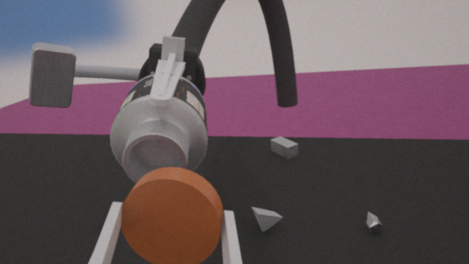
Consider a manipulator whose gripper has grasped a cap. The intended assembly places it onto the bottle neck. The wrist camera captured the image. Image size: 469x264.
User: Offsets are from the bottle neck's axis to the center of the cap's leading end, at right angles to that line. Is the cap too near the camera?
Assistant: Yes

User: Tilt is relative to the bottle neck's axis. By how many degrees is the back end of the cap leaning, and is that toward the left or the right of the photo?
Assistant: 10.7°, toward the left.

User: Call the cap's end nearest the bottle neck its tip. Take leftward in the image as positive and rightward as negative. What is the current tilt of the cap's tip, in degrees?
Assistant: -10.7°

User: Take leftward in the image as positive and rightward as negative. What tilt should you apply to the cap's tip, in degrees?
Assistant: 10.7°

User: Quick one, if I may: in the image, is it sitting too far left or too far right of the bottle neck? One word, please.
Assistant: right

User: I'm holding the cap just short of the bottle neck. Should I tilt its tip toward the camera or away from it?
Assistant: Toward the camera.

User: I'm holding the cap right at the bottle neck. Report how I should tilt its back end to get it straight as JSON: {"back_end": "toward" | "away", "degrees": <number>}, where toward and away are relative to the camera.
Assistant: {"back_end": "away", "degrees": 5.0}

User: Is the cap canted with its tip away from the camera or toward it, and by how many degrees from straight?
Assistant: Tip away from the camera, 5.0°
